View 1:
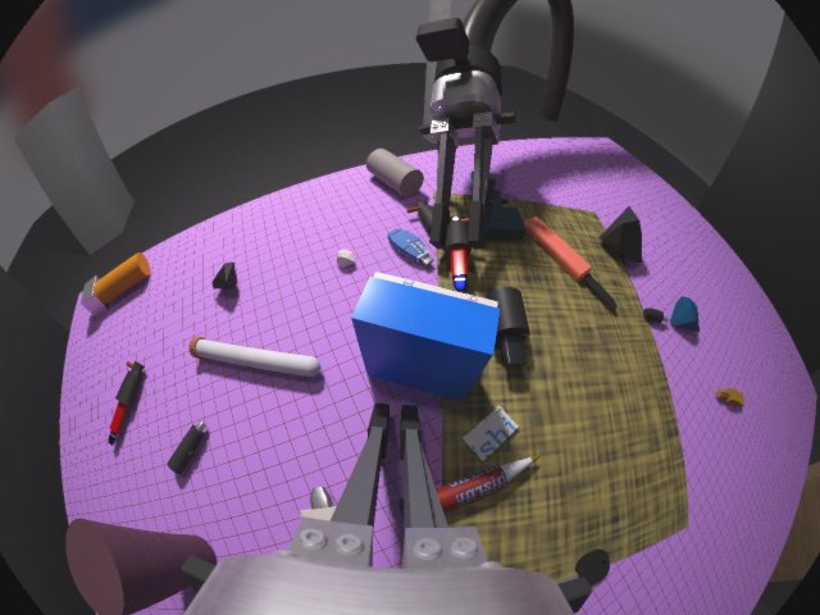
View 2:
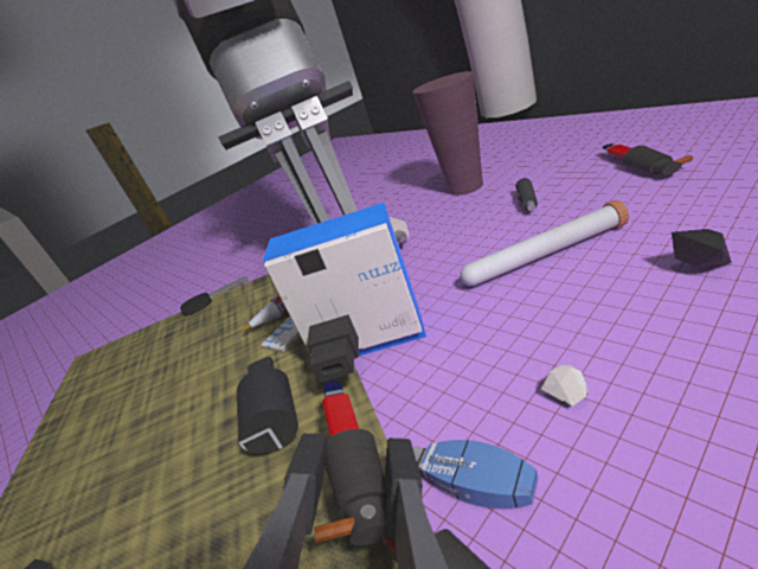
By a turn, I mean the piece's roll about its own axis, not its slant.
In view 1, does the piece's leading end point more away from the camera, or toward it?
toward
